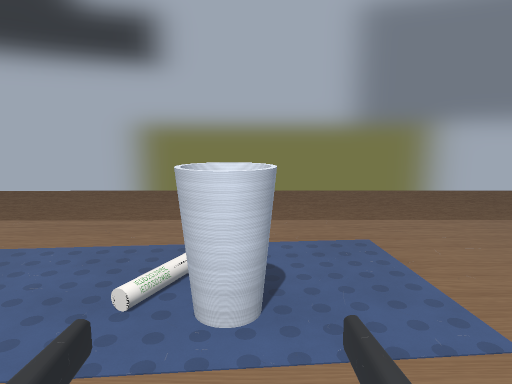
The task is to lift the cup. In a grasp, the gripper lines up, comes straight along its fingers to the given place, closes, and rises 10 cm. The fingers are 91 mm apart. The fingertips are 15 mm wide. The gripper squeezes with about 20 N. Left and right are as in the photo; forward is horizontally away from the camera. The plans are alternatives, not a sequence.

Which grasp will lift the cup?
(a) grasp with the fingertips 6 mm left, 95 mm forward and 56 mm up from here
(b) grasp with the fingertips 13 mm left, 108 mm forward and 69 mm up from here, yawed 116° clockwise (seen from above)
(a)

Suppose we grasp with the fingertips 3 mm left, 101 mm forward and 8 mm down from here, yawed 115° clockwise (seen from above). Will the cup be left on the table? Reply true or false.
false

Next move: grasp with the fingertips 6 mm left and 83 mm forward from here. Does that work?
No

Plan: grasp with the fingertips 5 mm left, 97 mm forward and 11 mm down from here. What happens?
It's held firmly, and lifts cleanly.

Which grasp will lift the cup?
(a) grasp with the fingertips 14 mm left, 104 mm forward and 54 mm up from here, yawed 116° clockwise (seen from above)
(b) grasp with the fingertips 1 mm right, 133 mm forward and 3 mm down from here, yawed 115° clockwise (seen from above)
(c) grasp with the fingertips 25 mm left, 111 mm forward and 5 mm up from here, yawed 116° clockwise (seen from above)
(a)

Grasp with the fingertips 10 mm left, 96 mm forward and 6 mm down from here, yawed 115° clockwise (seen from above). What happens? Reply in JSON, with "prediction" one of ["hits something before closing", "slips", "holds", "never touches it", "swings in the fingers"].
{"prediction": "holds"}

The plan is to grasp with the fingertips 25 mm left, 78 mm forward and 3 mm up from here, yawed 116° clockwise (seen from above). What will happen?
A finger hits the cup on the way in.

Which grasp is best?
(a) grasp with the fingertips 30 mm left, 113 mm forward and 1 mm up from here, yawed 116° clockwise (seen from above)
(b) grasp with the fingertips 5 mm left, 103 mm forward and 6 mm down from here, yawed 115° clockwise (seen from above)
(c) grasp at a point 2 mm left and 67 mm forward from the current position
(b)
